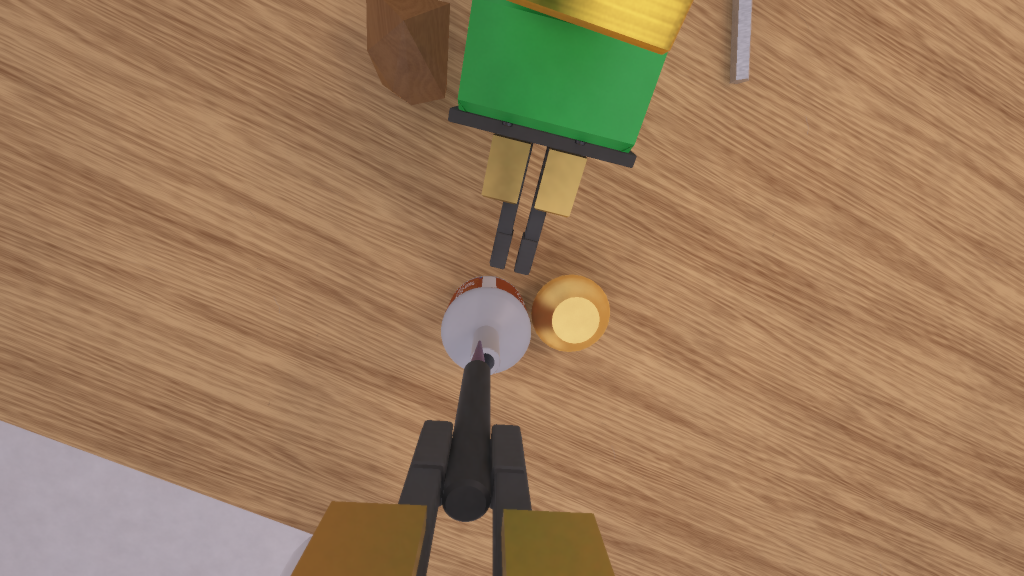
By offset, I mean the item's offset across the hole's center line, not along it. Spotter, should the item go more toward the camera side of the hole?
No
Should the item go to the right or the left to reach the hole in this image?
The right
